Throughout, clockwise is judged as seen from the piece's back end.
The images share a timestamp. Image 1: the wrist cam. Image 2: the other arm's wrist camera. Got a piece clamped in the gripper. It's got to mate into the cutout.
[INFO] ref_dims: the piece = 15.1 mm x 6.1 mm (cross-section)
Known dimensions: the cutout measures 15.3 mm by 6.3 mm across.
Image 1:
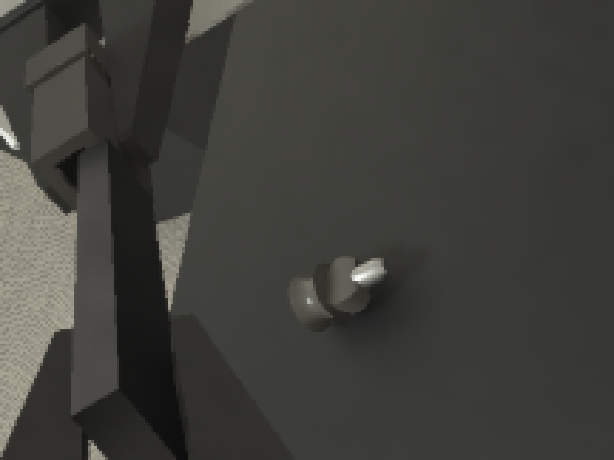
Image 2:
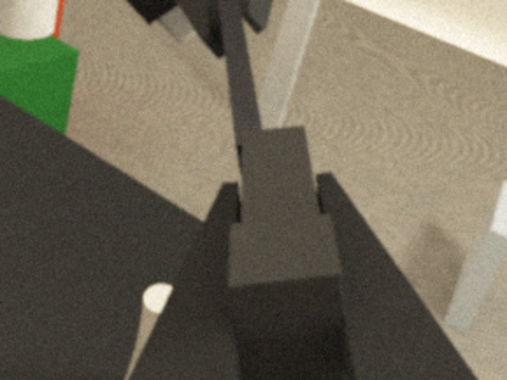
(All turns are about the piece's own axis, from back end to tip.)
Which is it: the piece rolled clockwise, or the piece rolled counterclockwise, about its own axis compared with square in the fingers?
Counterclockwise
